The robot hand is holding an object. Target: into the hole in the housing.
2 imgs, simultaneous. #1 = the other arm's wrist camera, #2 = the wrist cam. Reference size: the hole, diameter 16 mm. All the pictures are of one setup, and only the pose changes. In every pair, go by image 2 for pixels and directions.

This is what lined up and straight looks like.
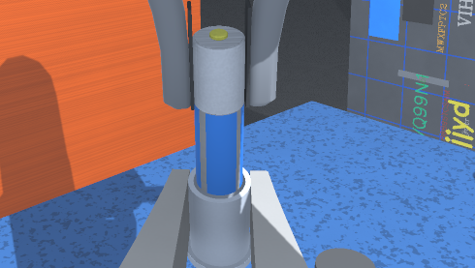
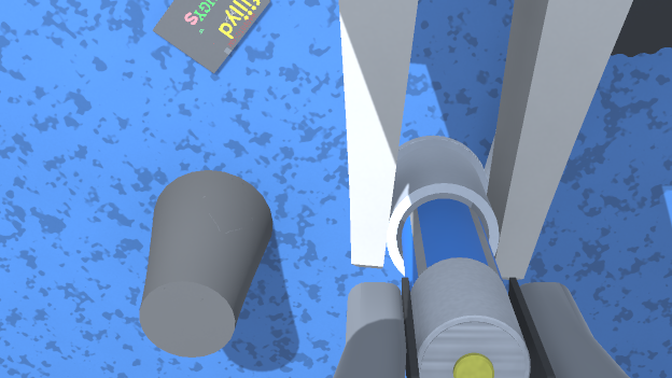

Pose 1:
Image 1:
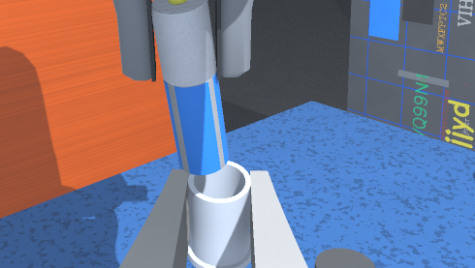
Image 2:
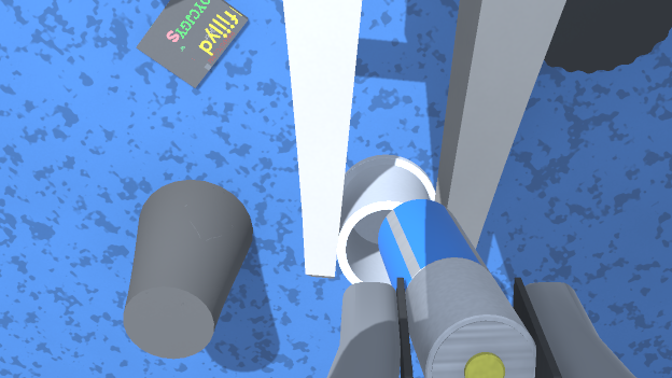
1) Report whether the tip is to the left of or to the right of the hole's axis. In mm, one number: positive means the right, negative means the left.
6
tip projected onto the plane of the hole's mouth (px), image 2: [414, 212]

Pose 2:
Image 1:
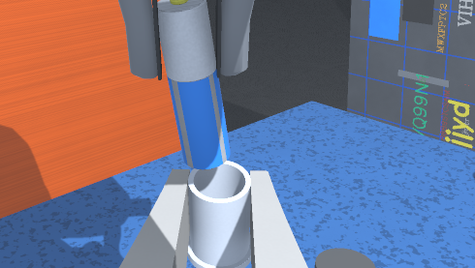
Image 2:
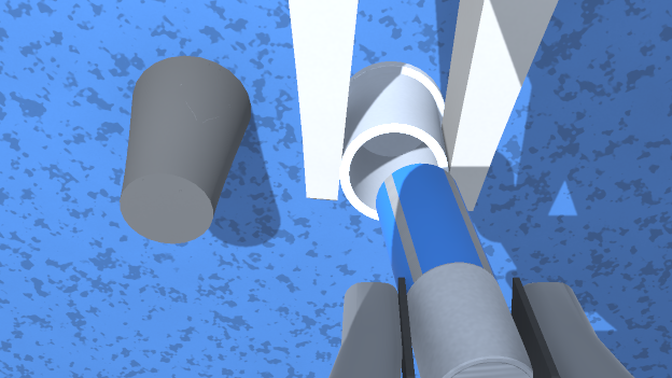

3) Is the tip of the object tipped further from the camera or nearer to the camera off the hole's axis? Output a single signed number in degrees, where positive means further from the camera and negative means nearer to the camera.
-5

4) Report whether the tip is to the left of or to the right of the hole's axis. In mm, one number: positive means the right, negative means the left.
4
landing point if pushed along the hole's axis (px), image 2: [414, 175]

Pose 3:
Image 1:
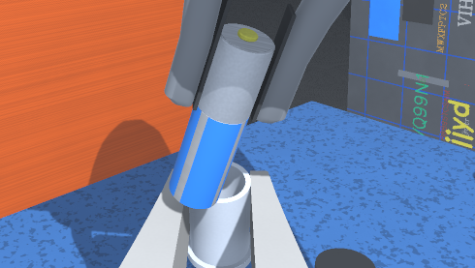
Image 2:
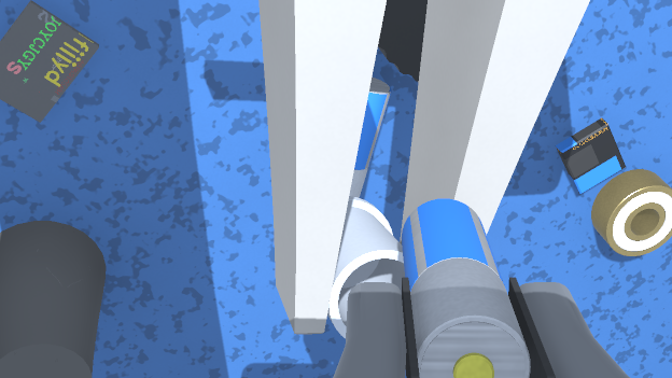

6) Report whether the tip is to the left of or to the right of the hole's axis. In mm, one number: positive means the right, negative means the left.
8
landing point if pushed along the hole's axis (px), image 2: [424, 220]
